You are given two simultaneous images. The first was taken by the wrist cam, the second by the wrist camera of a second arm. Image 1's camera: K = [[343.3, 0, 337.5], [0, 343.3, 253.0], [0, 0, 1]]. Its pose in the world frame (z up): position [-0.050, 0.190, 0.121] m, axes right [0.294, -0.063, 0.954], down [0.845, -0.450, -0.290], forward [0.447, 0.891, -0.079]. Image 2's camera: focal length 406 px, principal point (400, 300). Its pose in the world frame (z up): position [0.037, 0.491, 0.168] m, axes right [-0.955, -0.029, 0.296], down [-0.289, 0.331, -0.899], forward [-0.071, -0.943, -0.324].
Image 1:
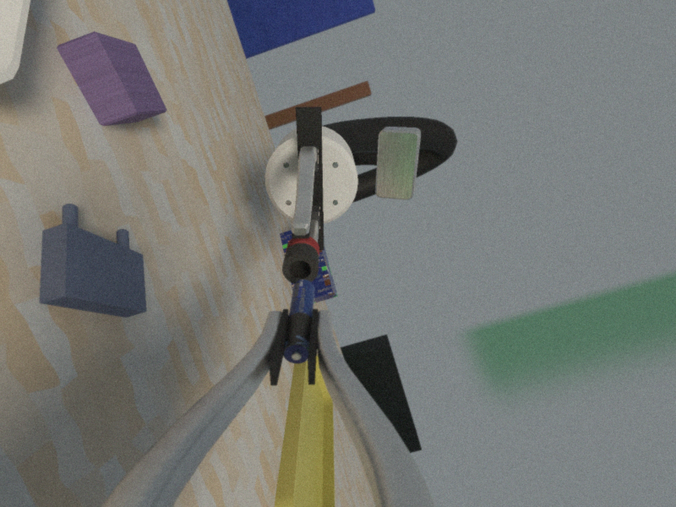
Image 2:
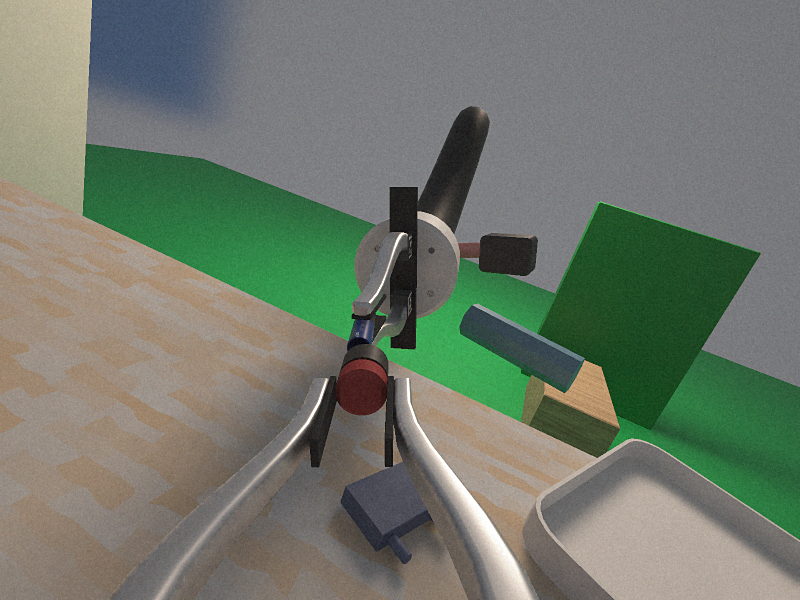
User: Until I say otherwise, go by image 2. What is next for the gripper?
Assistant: Shift the grasped battery 4.2 mm to the right and 1.6 mm away from the viewer. Then slide it straight in.
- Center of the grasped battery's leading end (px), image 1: (304, 288)
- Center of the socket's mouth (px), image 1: (300, 269)
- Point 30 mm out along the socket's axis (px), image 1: (295, 305)
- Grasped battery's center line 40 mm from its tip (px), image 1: (297, 346)
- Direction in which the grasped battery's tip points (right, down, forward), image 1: [-0.02, -0.48, 0.88]
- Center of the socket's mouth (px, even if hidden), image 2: (365, 365)
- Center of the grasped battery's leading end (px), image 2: (358, 348)
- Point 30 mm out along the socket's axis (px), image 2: (370, 336)
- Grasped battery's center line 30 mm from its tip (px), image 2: (364, 324)
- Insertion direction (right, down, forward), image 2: [0.01, 0.29, -0.96]
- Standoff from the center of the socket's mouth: 11.1 mm
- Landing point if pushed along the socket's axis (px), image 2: (356, 359)
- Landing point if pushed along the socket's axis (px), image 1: (305, 276)
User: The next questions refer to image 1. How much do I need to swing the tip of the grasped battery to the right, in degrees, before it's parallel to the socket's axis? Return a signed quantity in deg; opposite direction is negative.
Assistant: 0
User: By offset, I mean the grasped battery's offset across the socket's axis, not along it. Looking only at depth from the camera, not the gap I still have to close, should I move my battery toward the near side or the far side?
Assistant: Toward the near side.
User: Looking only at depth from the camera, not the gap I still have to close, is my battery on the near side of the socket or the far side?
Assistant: It's on the far side.
